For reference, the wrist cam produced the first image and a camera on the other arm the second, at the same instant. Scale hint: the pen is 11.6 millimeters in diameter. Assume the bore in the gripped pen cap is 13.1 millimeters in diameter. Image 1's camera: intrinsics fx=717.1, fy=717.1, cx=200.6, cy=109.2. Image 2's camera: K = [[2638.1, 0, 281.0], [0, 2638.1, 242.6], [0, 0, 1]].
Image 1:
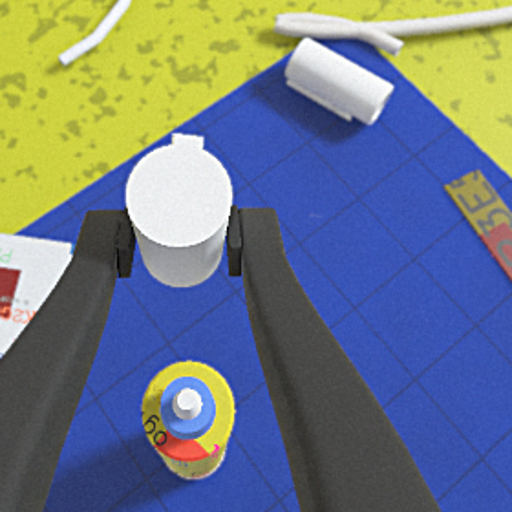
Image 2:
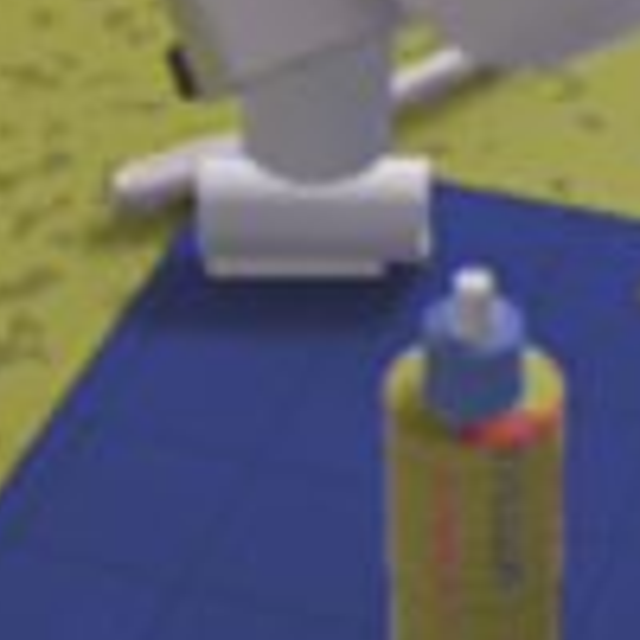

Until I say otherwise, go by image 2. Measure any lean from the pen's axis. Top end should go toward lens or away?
away
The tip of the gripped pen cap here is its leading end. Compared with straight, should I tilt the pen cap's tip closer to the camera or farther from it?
Closer to the camera.
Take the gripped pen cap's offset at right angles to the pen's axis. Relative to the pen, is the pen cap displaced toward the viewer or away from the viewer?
Away from the viewer
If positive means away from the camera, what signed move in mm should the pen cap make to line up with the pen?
-24.5 mm
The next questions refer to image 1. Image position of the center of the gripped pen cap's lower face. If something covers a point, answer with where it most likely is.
(181, 246)
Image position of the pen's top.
(186, 400)
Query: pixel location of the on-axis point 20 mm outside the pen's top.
(183, 383)
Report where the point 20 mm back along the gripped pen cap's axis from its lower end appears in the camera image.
(180, 222)
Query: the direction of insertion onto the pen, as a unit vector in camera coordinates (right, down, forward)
[0.00, 0.49, 0.87]
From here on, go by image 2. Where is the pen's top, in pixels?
(473, 280)
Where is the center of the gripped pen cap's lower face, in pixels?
(313, 139)
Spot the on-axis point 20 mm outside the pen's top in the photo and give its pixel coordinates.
(473, 124)
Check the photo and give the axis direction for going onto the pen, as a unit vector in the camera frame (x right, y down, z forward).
[0.04, 0.80, 0.60]
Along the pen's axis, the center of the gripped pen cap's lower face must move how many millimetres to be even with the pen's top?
1.7 mm
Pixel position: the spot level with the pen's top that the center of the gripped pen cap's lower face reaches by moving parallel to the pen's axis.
(314, 151)
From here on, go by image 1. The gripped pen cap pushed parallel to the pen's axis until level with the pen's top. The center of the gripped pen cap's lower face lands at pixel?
(182, 248)
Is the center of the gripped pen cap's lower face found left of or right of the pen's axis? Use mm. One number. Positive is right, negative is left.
-1.2
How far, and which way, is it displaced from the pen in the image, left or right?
1.2 mm left
